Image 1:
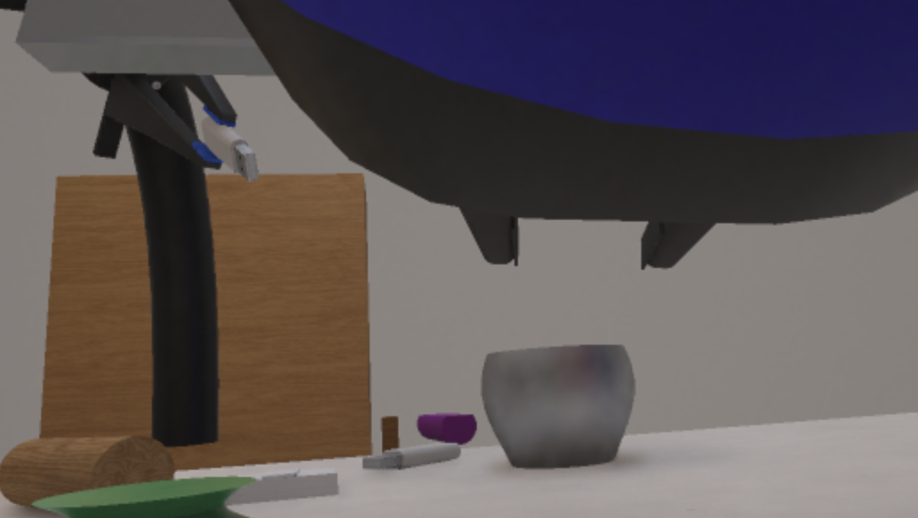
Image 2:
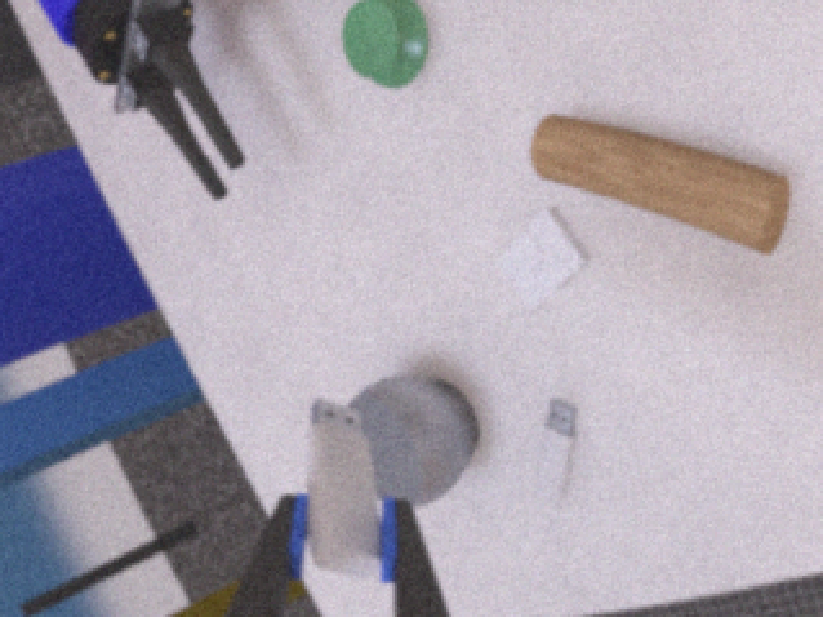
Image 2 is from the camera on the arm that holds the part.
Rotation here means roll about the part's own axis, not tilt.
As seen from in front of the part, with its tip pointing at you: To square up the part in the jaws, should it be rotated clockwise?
Yes

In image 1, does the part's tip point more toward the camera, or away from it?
Toward
